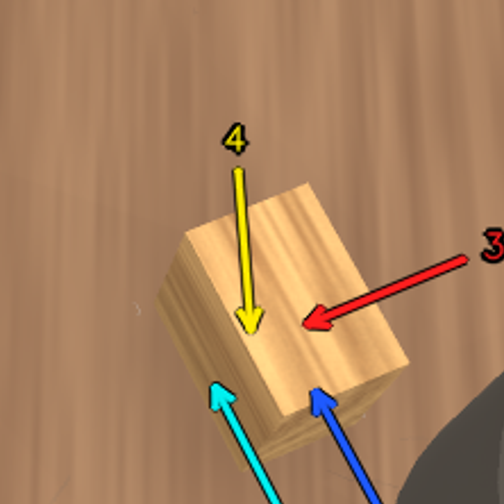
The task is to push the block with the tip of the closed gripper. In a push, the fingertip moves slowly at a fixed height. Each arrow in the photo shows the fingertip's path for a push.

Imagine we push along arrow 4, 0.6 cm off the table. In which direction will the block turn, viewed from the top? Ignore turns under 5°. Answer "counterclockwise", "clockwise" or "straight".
straight
